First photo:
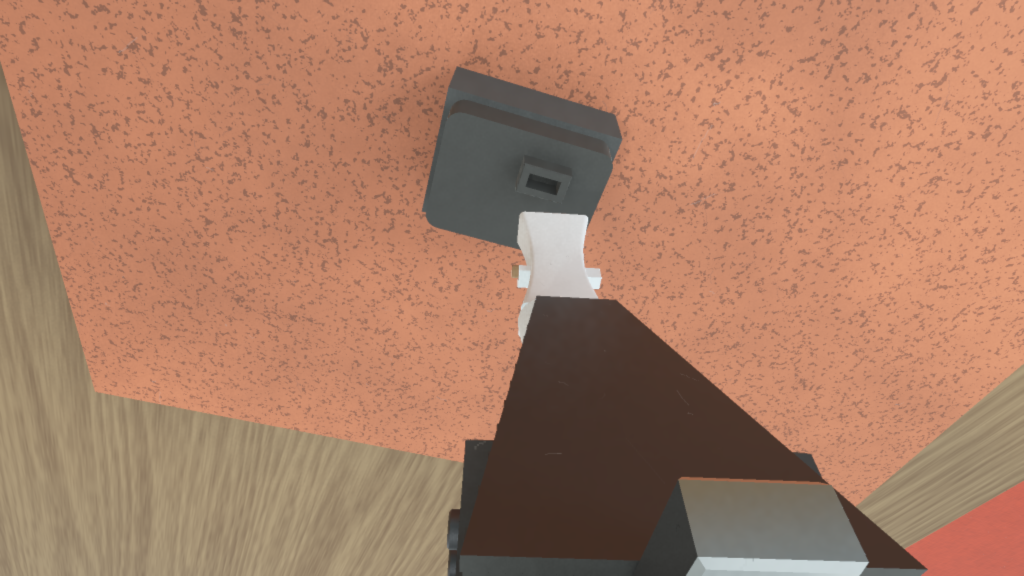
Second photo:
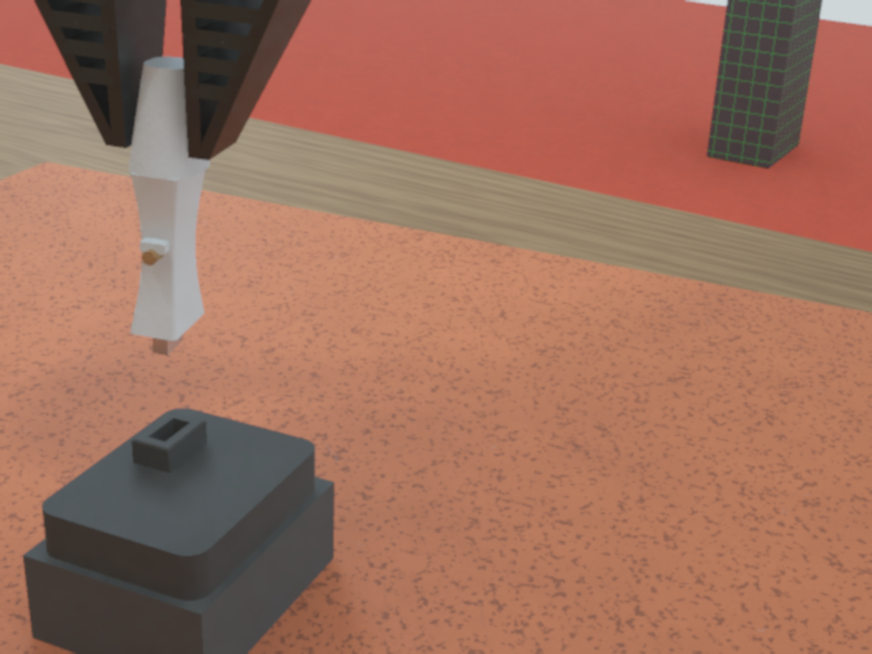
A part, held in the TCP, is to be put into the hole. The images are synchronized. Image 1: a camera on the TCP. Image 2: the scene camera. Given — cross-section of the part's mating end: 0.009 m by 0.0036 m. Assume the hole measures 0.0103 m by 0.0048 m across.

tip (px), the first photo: (550, 217)
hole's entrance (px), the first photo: (543, 184)
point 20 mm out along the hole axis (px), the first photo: (543, 217)
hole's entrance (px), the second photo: (169, 429)
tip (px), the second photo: (167, 347)
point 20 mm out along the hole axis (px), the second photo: (165, 352)
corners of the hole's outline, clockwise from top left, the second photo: (147, 436), (173, 417), (190, 422), (165, 441)
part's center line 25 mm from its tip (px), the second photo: (169, 243)
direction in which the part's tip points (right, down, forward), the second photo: [-0.09, 0.92, 0.39]
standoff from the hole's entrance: 0.0204 m
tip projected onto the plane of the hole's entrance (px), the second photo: (172, 425)
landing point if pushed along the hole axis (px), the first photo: (549, 184)
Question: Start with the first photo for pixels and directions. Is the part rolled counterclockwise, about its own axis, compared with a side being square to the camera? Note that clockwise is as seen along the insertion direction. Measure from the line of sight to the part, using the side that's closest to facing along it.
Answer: no
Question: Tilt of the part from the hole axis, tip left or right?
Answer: left
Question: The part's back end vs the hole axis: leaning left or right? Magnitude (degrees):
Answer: 2 degrees right
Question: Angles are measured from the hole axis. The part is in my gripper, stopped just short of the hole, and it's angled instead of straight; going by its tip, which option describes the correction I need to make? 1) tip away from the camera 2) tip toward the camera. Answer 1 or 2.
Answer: 1
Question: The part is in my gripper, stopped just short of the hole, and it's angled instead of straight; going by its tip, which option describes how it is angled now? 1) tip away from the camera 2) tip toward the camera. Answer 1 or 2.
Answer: 2
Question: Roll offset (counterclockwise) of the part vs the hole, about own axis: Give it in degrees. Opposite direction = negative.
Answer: 12
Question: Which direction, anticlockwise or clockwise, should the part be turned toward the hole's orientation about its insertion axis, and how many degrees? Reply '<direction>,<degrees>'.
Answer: clockwise,12
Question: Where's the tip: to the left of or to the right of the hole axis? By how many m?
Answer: 0.0020 m right
